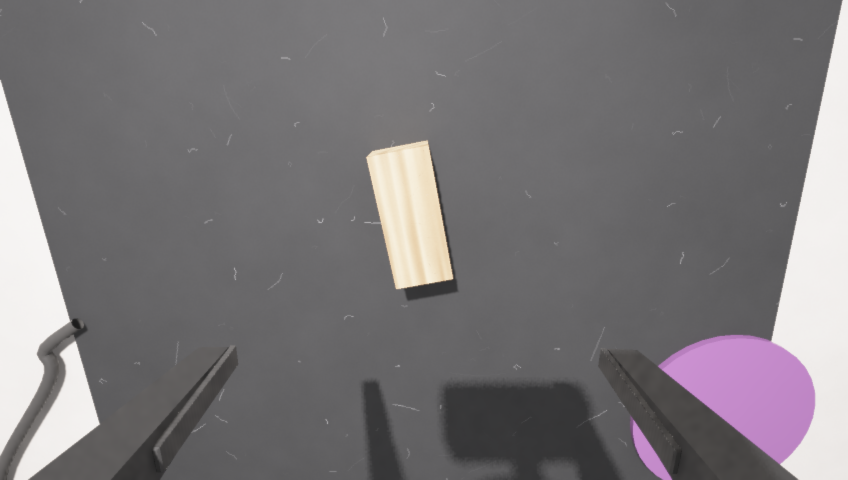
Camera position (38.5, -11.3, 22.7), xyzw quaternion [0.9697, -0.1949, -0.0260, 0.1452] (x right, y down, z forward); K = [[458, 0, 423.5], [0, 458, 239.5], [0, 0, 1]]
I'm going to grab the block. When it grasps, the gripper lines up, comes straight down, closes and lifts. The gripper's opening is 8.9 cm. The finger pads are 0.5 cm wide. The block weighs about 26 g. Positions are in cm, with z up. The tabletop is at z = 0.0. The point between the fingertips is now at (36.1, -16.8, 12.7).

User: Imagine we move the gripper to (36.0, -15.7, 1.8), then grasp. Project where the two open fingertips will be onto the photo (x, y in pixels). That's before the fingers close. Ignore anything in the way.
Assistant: (310, 211) and (501, 212)

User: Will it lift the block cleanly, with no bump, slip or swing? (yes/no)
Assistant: yes

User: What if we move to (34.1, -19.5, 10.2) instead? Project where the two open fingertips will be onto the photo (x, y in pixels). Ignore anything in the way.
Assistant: (251, 401) and (529, 402)

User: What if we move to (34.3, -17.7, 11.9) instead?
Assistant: (204, 388) and (532, 389)
